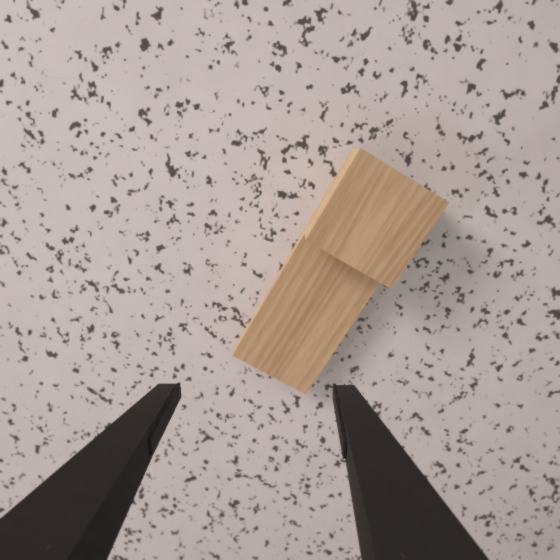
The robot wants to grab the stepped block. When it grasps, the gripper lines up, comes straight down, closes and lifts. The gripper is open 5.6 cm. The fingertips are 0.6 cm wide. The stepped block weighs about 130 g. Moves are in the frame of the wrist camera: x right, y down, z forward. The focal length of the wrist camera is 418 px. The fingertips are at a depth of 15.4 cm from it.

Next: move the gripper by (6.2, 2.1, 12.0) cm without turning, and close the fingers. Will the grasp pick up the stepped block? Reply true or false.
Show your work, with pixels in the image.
Open fingertips: (318, 373) and (404, 373)
Their height above the table: 2.2 cm
Way in: clear.
Between the pads: nothing. They close 0.5 cm short of it.
Answer: false
